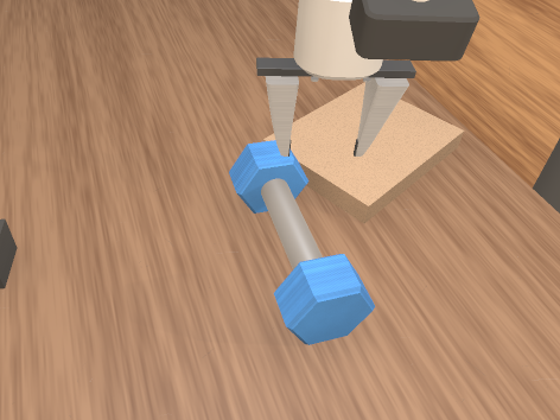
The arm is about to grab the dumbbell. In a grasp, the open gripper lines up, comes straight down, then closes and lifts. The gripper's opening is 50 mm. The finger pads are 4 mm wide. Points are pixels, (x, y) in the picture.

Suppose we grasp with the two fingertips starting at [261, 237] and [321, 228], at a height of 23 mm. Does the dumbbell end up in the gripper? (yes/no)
yes
